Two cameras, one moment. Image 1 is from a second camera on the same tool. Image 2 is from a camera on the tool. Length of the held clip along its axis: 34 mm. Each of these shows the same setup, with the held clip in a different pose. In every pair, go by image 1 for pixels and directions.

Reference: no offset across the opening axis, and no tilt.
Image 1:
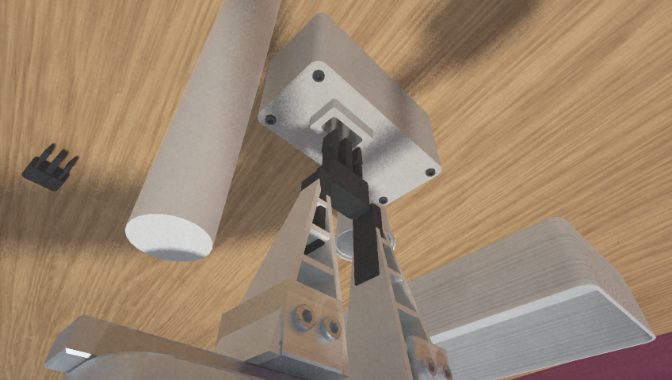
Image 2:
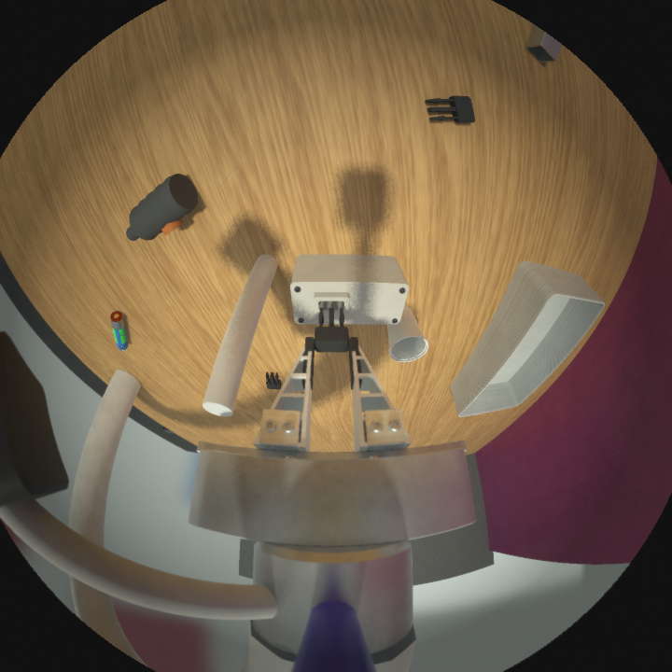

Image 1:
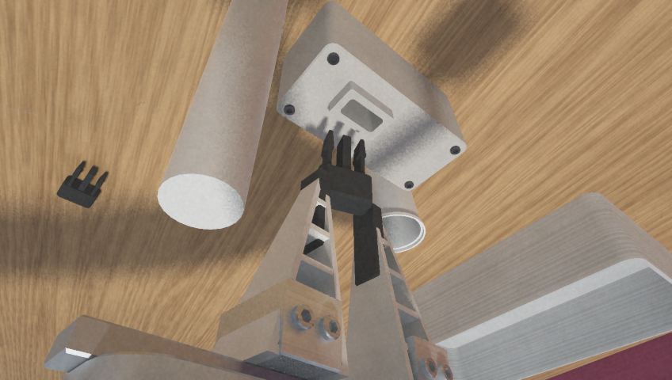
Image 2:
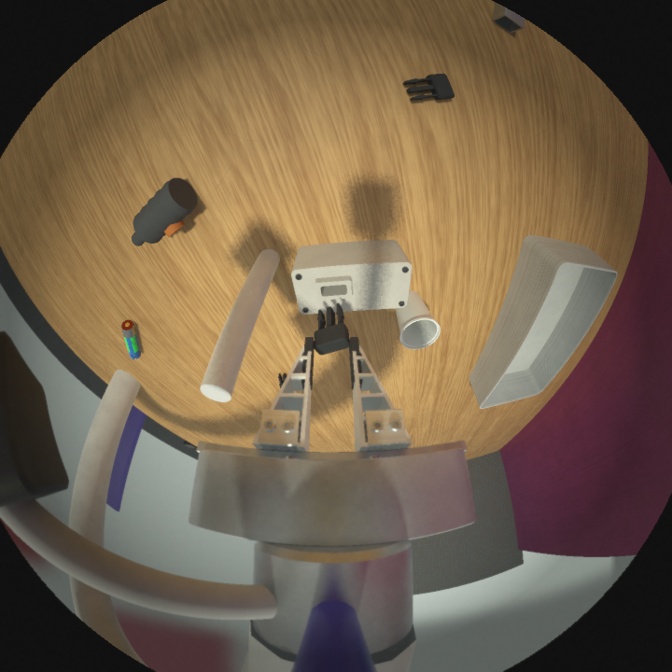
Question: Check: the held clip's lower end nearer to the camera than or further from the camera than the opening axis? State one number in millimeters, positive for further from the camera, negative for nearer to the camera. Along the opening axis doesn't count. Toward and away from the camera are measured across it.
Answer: 4.0

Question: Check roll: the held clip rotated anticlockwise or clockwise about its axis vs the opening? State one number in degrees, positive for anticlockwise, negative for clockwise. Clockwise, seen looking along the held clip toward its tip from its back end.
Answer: 19
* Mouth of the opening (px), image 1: (362, 116)

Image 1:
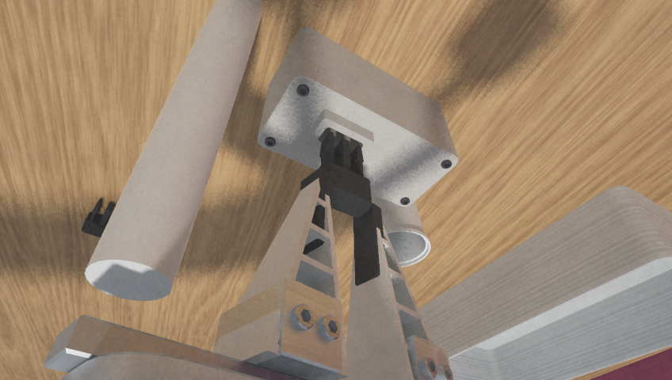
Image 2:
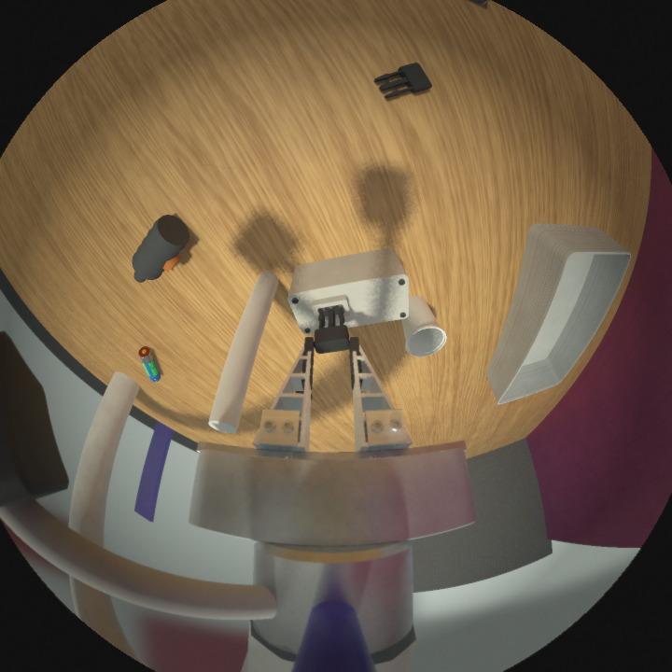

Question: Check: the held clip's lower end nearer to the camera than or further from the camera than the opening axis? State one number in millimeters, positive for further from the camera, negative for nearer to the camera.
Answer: 0.3

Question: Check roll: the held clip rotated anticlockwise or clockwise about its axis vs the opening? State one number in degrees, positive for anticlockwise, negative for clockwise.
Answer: 0
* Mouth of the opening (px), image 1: (340, 142)

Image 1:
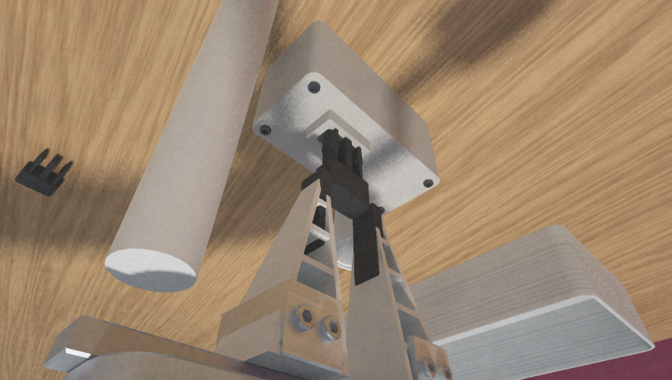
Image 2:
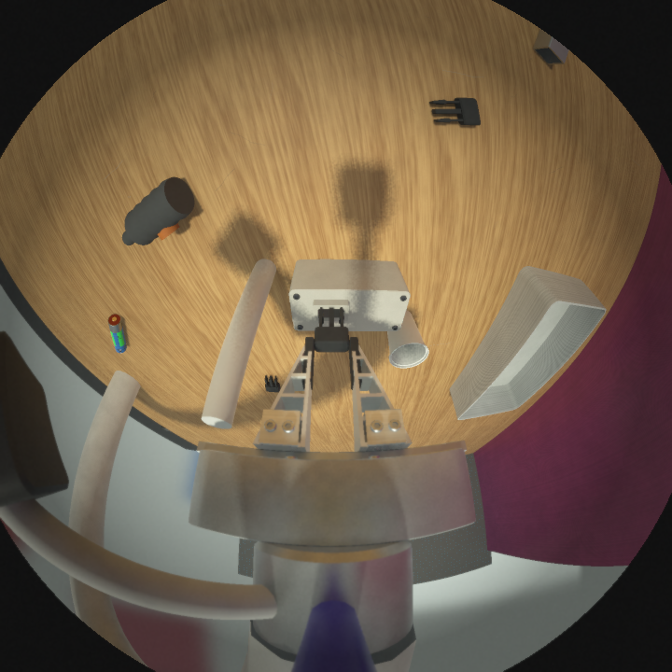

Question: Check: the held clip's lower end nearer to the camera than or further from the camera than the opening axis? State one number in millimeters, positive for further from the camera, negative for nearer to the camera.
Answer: -1.5

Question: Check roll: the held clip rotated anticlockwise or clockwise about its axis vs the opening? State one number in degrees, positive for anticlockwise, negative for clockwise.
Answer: 0
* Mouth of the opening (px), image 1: (338, 145)

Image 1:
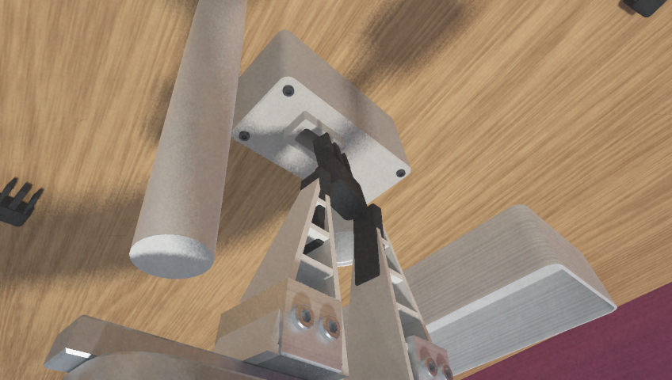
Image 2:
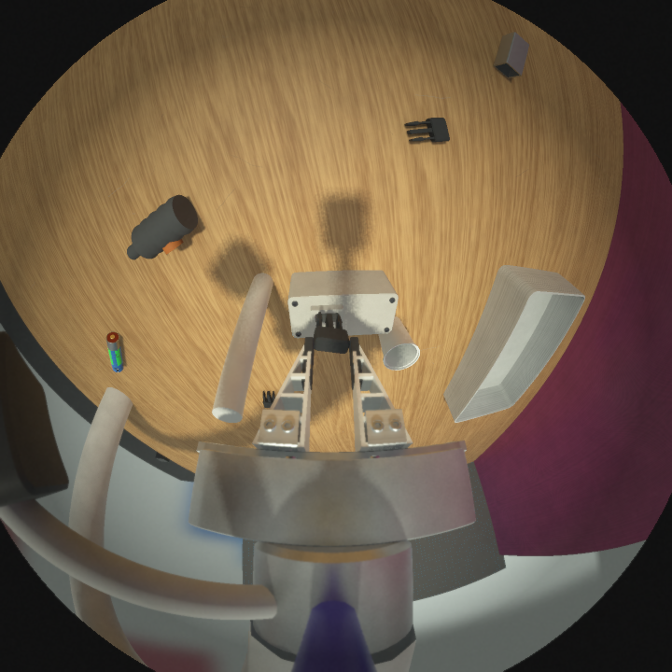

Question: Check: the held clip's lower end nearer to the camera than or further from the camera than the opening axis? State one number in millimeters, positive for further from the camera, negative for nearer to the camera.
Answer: -4.9

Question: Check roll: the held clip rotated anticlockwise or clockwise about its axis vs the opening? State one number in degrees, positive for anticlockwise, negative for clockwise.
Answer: -13
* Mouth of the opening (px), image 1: (315, 143)
